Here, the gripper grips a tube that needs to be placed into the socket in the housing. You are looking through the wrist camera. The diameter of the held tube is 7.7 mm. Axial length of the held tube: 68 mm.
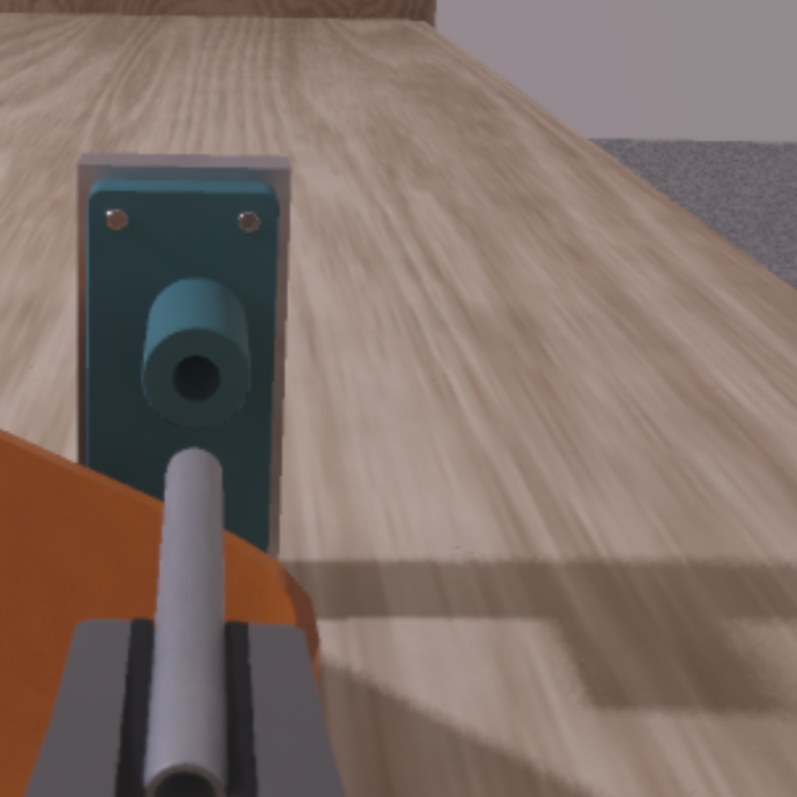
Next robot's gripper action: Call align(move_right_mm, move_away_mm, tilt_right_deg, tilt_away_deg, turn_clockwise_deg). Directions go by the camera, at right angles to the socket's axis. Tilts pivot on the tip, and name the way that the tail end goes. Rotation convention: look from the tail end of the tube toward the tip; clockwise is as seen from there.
align(0.1, 0.1, 0, 0, 0)

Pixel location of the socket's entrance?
(196, 378)

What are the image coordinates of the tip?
(194, 474)

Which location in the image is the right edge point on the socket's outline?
(220, 379)

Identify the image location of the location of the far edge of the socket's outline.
(196, 401)

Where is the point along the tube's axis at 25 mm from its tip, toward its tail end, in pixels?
(192, 563)

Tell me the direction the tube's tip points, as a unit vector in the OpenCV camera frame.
[0.03, -0.21, 0.98]

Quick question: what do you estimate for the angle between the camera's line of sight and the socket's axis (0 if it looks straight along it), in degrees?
21 degrees

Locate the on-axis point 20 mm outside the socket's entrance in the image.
(195, 426)

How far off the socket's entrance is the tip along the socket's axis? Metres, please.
0.0374 m

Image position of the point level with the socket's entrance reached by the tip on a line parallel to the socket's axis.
(196, 378)
